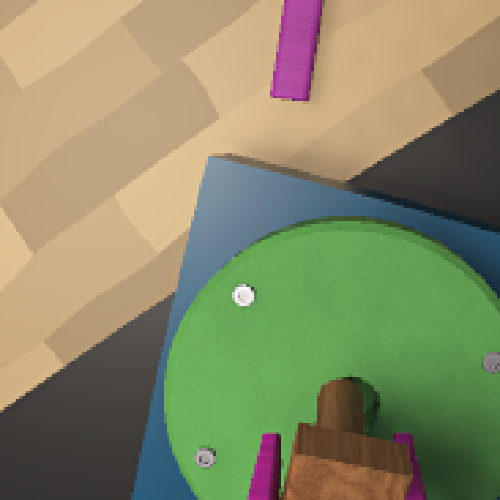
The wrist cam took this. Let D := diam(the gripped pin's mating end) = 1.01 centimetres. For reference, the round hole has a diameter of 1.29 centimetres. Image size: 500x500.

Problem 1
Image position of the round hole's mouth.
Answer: [350, 405]
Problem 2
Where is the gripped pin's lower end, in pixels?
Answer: [340, 397]
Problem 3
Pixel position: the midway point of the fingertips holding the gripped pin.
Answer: [337, 449]
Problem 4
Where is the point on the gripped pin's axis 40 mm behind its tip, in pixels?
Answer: [340, 492]
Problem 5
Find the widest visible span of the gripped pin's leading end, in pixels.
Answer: 34 px
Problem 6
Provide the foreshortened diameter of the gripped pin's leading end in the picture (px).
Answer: 31 px
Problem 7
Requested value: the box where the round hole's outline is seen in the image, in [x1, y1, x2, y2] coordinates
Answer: [322, 378, 379, 432]
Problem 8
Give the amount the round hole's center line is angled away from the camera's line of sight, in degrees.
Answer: 17°
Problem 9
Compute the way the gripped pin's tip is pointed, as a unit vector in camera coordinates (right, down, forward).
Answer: [0.00, -0.43, 0.90]
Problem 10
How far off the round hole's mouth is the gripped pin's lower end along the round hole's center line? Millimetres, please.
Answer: 2 mm
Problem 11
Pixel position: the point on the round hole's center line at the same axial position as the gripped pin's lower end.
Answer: [350, 408]
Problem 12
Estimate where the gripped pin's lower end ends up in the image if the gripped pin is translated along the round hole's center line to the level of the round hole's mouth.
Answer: [340, 394]
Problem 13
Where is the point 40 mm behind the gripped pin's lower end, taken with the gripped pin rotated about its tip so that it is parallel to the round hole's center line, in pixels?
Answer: [336, 461]
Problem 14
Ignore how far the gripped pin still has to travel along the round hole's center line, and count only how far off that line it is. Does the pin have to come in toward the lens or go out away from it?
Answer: out
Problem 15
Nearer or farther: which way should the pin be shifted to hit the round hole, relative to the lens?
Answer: Farther
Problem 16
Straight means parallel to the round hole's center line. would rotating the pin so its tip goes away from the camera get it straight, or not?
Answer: yes
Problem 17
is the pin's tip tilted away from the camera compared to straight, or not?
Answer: no
